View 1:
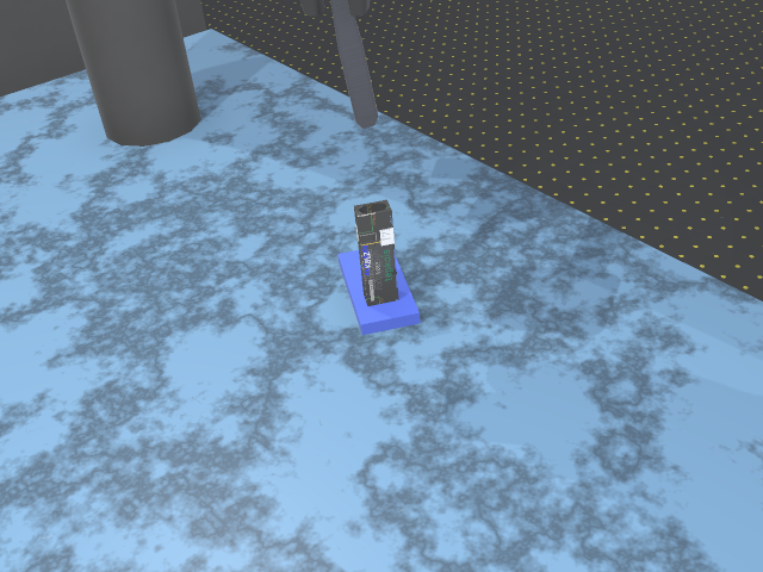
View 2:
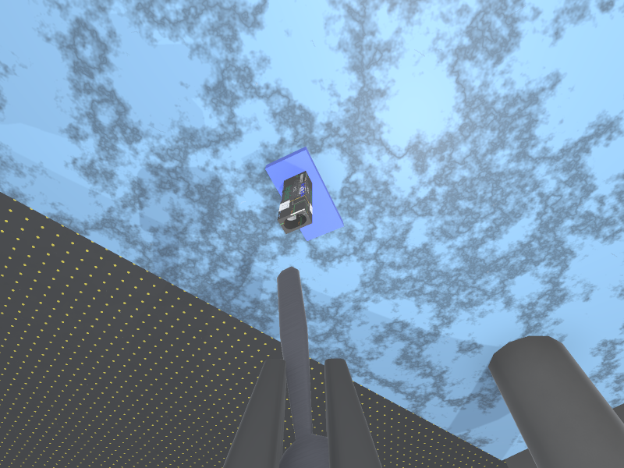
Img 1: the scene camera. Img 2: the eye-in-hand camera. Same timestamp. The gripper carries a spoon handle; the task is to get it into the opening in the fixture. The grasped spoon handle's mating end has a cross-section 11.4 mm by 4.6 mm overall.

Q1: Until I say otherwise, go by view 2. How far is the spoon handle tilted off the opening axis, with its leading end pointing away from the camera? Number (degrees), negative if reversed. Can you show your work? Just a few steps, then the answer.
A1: Leading end at [287, 270]
50 mm back along its center line: [295, 352]
If it were straight, that would be at [279, 355]
The difference has a component of 3.9 px closer to the camera
At about 1.87 px/mm, that's 3.9 / 1.87 = 2.1 mm
Its rear end leans asin(2.1 / 50) = 2° that way, so its leading end points farther from the camera
Answer: 2
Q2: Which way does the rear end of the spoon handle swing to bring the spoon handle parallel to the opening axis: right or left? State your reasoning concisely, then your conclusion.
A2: Leading end at [287, 270]
50 mm back along its center line: [295, 352]
If it were straight, that would be at [279, 355]
The difference has a component of 15.9 px right
At about 2.78 px/mm, that's 15.9 / 2.78 = 5.7 mm
Its rear end leans asin(5.7 / 50) = 7° that way, so its leading end points left
Answer: Left
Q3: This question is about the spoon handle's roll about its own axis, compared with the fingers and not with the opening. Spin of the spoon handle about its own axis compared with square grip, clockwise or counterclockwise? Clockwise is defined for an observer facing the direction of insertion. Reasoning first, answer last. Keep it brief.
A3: Across its leading end, its midline runs from [281, 273] to [293, 267]
Square in the fingers, that would run from [280, 271] to [294, 270]
So it's rolled about 26° counterclockwise
Answer: Counterclockwise
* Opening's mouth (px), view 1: [372, 208]
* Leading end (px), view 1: [368, 126]
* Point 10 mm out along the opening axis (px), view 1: [371, 191]
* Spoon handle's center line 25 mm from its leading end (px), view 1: [357, 77]
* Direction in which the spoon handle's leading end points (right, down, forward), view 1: [0.19, 0.77, 0.61]
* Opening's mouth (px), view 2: [294, 221]
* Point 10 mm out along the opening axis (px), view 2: [294, 230]
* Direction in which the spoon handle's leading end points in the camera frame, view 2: [-0.12, -0.50, 0.86]
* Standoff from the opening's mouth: 46.2 mm
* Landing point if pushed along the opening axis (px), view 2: [292, 222]
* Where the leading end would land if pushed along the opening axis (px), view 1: [376, 207]
